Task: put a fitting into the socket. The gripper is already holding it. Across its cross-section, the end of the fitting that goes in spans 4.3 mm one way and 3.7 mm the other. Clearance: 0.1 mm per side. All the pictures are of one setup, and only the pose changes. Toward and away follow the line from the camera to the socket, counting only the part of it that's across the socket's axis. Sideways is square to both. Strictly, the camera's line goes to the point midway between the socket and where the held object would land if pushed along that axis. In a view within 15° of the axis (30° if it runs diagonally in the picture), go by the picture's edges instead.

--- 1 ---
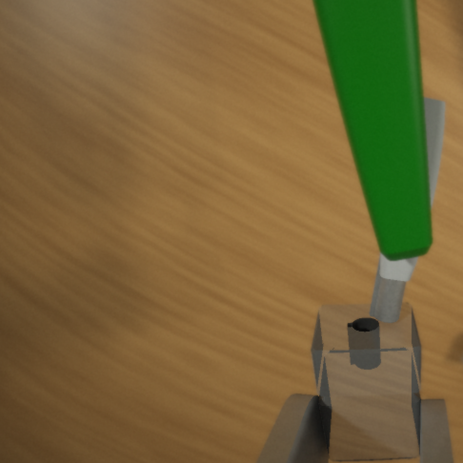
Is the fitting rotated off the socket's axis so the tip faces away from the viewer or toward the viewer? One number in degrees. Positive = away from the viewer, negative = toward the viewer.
-3

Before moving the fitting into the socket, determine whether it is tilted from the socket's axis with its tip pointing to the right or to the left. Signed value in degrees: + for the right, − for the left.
-11

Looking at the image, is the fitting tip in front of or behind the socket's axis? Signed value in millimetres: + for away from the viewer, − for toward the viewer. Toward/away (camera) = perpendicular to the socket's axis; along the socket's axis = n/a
1
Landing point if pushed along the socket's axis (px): (386, 320)

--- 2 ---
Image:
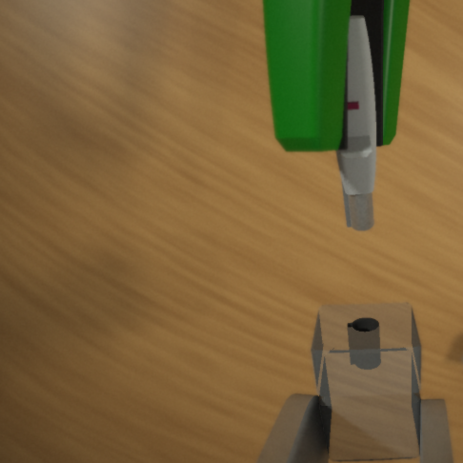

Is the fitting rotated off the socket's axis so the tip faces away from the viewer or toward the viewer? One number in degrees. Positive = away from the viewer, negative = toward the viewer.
18

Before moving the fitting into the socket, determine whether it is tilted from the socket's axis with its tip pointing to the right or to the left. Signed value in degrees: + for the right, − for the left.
3

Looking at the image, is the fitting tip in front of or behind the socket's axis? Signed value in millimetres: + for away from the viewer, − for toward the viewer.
10
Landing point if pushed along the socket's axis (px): (365, 292)

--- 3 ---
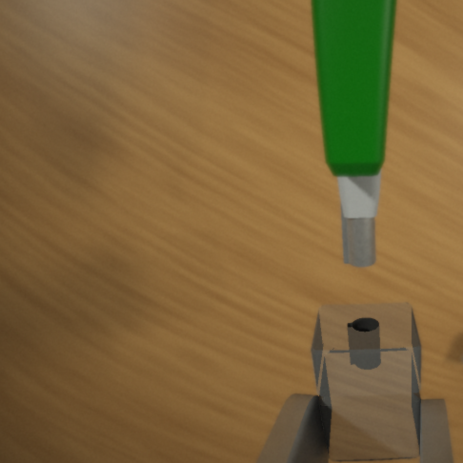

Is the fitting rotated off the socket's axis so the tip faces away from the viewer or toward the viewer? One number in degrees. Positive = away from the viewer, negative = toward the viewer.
0

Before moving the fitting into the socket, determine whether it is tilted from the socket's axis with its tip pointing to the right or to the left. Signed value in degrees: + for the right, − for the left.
0

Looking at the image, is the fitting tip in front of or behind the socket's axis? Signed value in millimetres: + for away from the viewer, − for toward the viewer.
0
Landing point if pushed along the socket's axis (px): (365, 324)

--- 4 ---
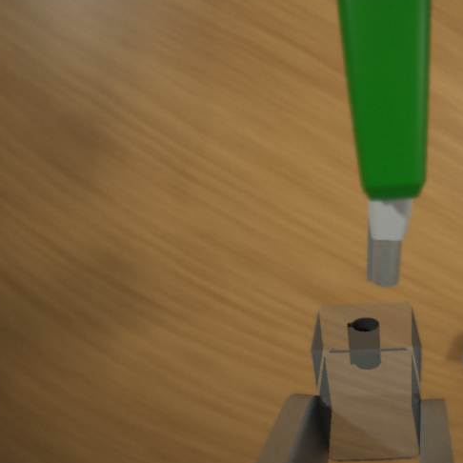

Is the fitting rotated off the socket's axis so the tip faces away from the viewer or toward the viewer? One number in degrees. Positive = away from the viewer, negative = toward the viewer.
5

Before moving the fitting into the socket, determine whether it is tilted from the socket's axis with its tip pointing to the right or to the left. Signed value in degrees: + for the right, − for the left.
-4

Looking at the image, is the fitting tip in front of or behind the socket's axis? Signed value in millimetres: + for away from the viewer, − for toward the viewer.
-1
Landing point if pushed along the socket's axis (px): (386, 329)

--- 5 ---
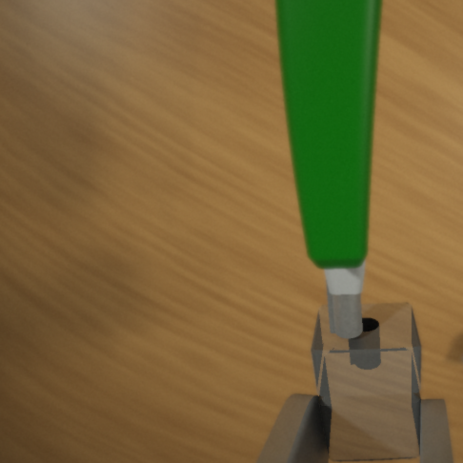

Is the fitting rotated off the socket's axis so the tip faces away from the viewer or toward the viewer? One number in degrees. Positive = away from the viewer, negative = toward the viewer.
0

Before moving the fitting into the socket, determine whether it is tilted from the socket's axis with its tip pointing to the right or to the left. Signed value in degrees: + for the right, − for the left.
-1

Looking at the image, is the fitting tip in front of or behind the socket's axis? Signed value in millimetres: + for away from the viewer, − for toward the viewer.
-3
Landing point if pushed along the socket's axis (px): (349, 336)

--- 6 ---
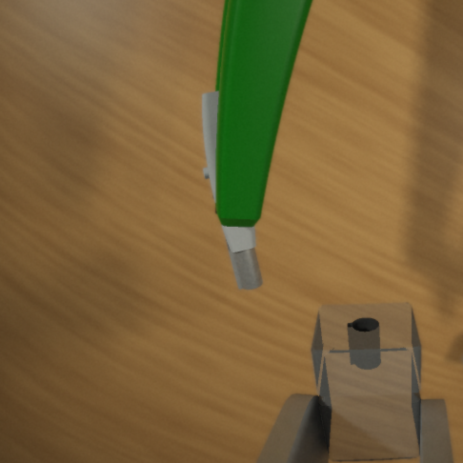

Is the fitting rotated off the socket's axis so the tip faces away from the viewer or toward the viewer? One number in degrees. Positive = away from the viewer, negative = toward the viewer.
-2

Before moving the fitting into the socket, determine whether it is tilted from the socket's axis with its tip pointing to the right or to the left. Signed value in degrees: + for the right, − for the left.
6

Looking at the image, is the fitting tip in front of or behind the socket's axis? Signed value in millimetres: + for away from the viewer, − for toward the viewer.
12
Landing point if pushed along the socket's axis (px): (254, 296)

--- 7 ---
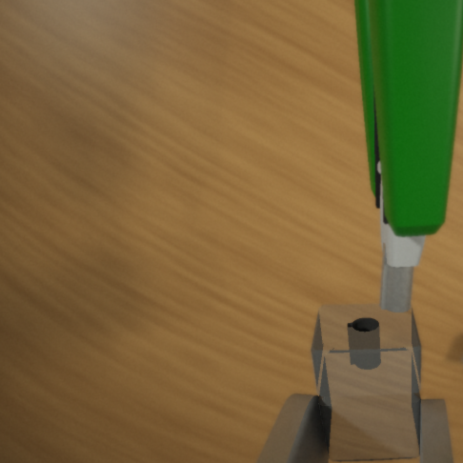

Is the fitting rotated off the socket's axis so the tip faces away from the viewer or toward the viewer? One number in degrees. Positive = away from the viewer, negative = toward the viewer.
-5

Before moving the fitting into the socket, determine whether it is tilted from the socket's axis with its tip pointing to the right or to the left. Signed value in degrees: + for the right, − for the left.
-5
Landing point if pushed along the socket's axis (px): (397, 324)

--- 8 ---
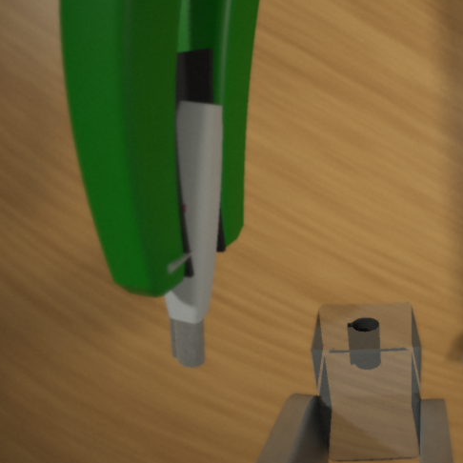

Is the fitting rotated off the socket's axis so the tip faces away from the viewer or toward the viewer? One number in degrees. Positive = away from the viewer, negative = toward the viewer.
-1

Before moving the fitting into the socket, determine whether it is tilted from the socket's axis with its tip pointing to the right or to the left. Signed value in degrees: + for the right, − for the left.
-11

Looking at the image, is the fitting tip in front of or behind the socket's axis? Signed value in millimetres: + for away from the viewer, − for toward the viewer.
-4
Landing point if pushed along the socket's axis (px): (192, 363)
